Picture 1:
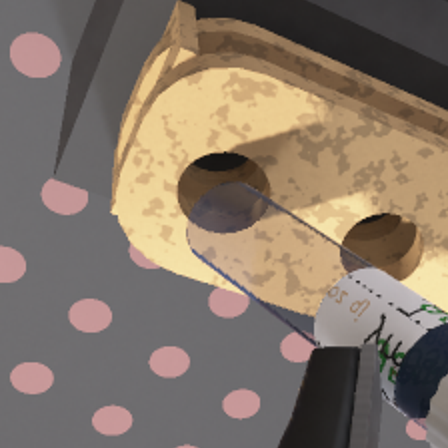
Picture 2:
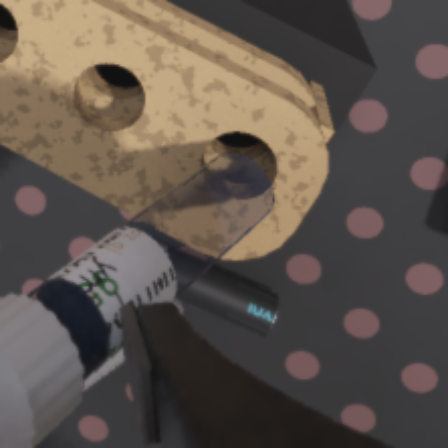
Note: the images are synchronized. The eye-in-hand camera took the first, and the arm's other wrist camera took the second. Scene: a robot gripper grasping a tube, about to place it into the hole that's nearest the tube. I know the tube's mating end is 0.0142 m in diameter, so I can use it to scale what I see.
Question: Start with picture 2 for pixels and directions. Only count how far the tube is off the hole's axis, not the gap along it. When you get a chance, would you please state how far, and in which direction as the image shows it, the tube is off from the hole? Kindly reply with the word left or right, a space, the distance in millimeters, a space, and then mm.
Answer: right 0.6 mm
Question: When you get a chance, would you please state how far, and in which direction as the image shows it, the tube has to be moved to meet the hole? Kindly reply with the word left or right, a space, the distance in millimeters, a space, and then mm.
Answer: left 0.6 mm
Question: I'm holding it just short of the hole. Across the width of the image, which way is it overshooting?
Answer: To the right.
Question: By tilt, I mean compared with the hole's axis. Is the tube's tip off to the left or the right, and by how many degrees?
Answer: The right, 28°
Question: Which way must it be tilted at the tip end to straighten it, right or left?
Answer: left
